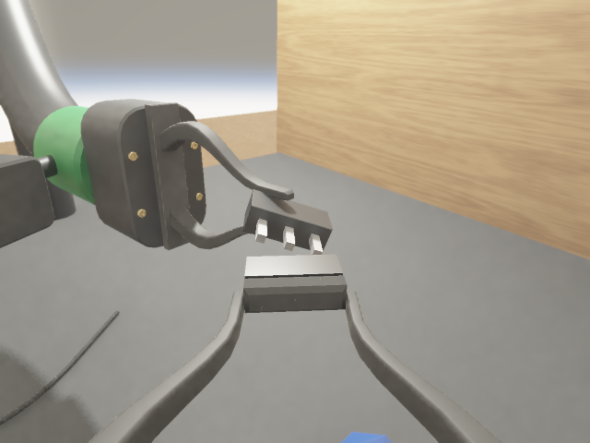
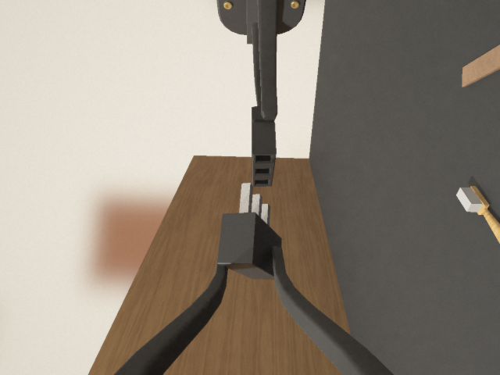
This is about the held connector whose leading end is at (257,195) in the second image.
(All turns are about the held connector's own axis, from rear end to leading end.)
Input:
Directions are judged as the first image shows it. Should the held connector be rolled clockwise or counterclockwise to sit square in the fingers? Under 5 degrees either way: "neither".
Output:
counterclockwise
